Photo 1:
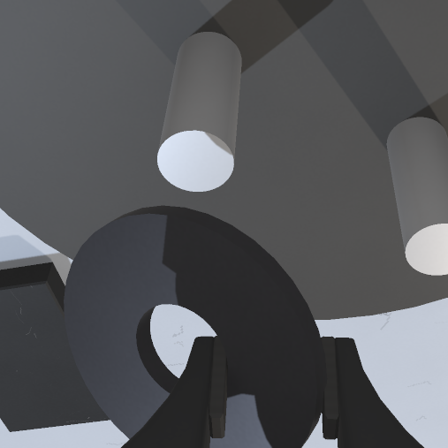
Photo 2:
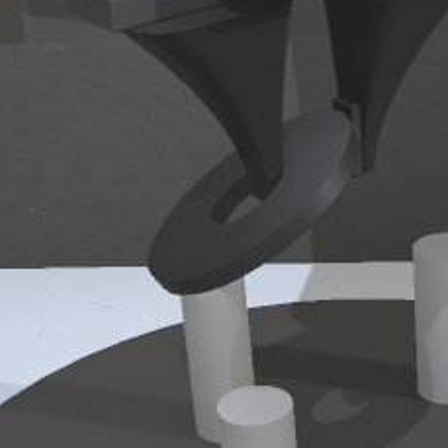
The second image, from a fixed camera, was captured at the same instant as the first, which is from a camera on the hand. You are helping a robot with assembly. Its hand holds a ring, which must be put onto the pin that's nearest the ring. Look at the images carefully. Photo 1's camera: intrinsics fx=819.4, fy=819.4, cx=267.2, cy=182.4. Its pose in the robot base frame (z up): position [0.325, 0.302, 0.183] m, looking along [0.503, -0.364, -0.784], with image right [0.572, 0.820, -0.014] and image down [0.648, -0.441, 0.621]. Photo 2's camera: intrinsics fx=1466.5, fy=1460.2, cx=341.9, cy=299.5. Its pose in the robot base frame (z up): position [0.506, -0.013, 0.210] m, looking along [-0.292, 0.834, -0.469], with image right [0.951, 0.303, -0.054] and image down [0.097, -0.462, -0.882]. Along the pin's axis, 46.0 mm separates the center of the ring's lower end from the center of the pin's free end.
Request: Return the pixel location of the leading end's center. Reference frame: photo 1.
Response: [194, 342]
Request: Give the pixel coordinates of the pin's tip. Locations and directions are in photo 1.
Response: [195, 162]
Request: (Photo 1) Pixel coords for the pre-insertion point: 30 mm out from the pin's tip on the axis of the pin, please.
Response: [181, 261]
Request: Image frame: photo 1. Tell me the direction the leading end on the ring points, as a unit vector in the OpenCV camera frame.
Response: [0.46, -0.31, 0.83]
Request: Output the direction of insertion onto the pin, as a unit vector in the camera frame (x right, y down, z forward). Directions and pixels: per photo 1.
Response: [0.01, -0.62, 0.78]
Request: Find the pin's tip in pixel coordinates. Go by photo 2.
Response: [254, 405]
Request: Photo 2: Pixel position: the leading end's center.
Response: [259, 207]
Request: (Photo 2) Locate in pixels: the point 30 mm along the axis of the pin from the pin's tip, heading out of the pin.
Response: [242, 279]
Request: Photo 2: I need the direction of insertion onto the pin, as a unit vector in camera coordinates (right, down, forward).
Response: [0.05, 0.88, 0.47]
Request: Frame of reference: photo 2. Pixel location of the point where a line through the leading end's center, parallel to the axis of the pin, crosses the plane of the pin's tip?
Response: [276, 405]
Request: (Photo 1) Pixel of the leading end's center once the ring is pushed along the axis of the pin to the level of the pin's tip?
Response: [212, 174]
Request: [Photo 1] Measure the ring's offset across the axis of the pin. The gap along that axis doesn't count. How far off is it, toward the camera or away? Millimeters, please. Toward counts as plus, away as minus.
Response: -3 mm
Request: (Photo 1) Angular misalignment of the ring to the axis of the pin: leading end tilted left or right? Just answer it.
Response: Right
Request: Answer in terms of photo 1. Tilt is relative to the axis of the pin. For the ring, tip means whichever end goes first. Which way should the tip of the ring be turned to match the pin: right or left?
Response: Left
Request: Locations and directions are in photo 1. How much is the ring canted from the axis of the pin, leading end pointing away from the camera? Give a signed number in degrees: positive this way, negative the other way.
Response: 13
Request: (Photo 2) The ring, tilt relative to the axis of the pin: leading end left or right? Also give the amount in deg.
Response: Right, 32°
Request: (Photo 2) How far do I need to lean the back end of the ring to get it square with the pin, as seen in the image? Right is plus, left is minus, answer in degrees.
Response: 32°
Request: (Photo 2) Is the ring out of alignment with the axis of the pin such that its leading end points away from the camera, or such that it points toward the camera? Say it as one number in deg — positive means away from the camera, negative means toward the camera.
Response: 1
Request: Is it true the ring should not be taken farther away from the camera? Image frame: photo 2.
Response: No
